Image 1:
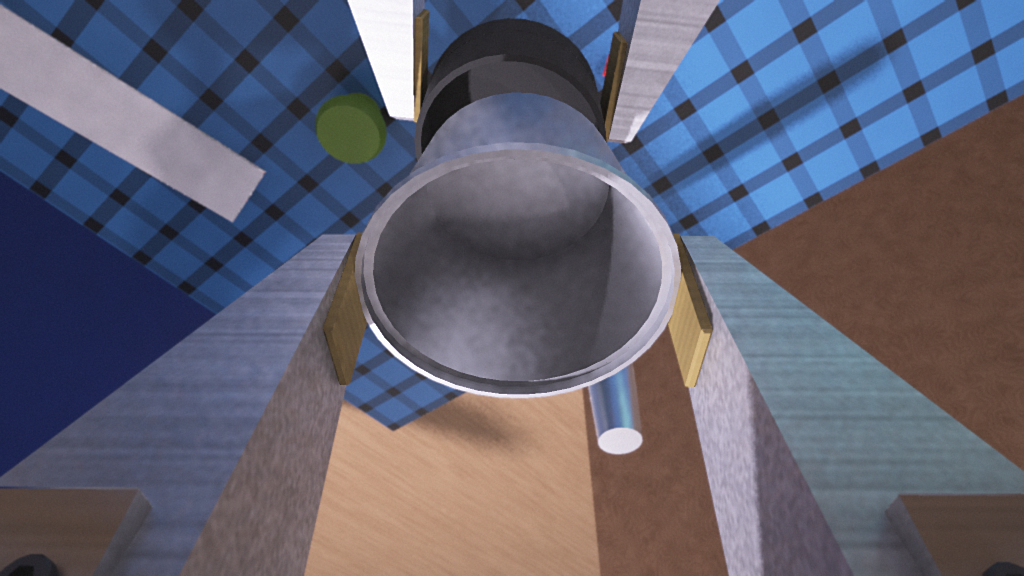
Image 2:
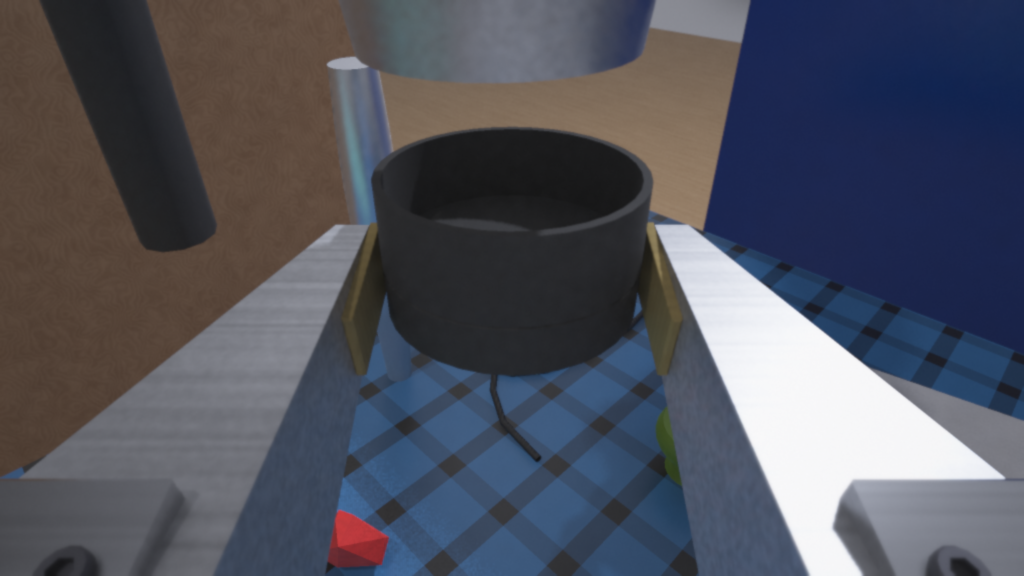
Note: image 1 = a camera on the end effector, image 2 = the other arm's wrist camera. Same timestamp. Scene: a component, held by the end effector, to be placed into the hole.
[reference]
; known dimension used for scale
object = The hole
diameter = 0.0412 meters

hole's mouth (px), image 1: (510,151)
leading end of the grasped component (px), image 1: (517,185)
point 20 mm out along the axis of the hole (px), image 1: (507,198)
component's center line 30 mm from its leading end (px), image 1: (517,280)
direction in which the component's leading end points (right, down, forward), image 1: [0.01, -0.65, 0.76]
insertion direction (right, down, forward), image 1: [0.03, -0.66, 0.75]
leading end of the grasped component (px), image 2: (499,45)
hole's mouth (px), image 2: (512,170)
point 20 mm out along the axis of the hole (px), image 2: (512,35)
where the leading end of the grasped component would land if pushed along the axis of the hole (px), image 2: (500,177)
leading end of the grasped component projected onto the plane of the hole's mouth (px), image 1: (519,140)
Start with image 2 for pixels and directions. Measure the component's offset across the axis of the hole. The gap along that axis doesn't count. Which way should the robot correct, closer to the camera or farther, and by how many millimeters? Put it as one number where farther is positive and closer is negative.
+2.9 mm
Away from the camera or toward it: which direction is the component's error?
Toward the camera.
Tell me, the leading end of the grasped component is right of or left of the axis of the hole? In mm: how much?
left, 1.8 mm
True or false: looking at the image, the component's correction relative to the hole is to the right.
True
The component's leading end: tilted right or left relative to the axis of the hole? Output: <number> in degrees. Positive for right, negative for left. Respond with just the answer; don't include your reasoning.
1
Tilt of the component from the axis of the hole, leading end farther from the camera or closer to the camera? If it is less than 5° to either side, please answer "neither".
neither
